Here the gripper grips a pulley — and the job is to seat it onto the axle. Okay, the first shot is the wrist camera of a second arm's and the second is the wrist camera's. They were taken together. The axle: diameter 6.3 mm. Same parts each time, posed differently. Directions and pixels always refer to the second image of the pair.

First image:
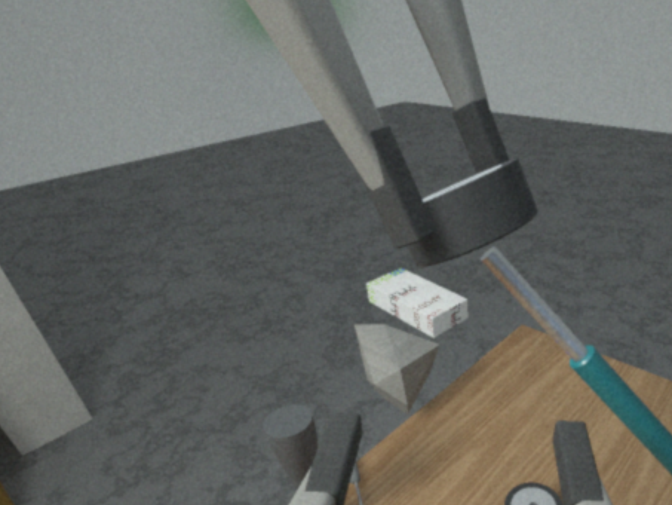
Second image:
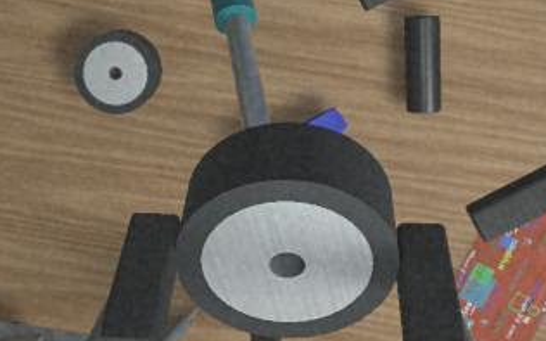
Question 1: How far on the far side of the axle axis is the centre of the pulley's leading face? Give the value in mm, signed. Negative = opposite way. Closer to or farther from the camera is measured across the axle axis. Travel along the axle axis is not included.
-2.6
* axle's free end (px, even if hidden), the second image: (268, 185)
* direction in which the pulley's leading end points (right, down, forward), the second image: [0.00, -0.55, 0.84]

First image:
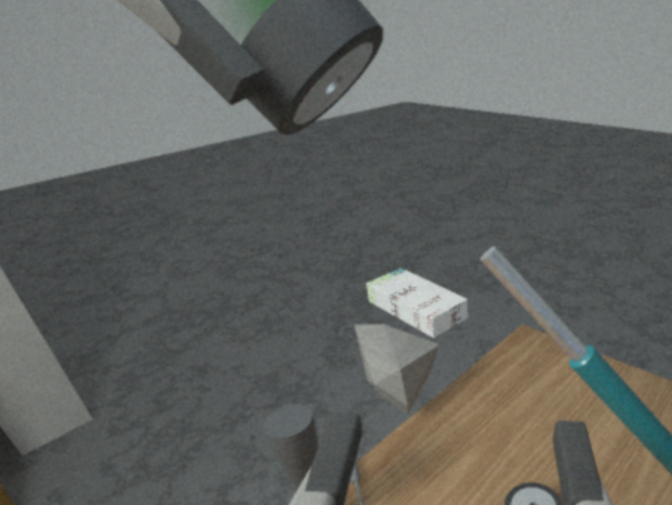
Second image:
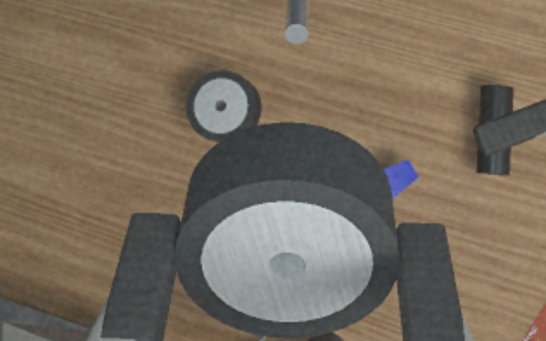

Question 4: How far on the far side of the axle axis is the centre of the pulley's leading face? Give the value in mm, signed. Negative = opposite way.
0.0
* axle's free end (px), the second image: (296, 34)
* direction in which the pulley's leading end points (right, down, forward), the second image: [0.00, -0.55, 0.84]

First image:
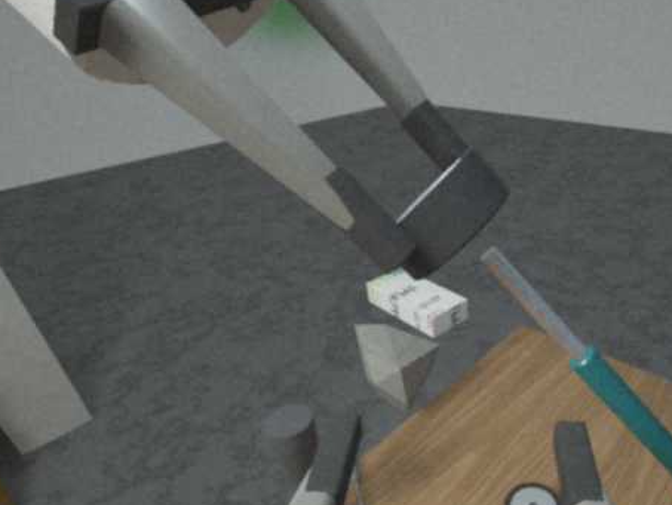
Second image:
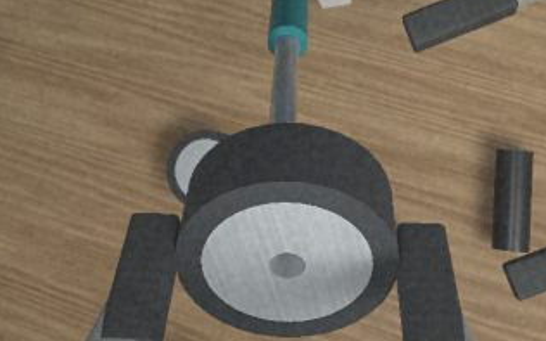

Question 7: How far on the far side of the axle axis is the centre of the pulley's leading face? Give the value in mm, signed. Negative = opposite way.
1.0
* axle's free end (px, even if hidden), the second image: (280, 164)
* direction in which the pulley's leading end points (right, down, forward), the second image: [0.00, -0.56, 0.83]
